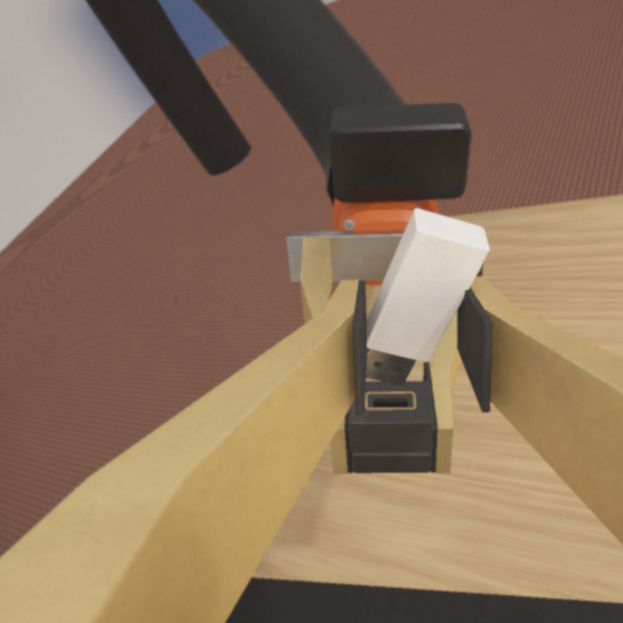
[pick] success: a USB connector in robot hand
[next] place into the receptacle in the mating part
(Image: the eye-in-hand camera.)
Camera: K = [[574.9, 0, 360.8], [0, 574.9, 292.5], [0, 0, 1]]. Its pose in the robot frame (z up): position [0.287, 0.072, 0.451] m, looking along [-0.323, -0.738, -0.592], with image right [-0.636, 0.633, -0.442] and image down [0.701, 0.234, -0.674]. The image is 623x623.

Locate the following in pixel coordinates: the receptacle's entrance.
[390, 400]
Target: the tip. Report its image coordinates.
[380, 375]
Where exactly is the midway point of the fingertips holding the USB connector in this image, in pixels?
[411, 314]
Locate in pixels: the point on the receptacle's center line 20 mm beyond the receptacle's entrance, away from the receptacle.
[389, 347]
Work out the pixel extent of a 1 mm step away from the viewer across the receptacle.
2.8
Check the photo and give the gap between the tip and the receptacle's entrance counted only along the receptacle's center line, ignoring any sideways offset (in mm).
13.7
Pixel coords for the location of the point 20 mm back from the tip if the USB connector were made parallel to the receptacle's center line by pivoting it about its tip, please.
[378, 315]
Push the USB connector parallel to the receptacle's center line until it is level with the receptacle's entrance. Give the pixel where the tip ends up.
[381, 410]
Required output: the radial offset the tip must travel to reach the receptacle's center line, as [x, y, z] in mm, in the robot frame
[-4.0, -0.8, -1.2]
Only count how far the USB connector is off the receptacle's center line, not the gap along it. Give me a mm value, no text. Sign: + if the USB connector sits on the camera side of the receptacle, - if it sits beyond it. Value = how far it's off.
3.4
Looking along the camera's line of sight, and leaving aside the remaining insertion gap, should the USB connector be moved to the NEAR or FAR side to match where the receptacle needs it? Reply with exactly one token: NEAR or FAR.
FAR
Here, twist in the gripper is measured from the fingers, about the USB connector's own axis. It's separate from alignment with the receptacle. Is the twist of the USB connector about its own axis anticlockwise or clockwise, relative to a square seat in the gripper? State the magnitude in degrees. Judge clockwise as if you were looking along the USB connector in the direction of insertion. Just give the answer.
0°
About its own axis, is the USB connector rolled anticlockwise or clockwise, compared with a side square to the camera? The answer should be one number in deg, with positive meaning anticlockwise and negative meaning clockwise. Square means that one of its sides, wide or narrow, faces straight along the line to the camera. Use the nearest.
19
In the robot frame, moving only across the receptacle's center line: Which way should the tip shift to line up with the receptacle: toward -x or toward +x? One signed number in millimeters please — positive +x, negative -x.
-4.0
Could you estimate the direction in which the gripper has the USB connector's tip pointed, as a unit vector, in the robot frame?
[0.51, -0.46, -0.72]
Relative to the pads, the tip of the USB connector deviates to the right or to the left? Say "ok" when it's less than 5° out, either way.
left
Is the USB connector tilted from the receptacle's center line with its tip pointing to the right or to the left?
left
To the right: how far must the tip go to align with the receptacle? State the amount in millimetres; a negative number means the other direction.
2.5
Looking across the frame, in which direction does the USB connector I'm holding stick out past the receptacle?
To the left.
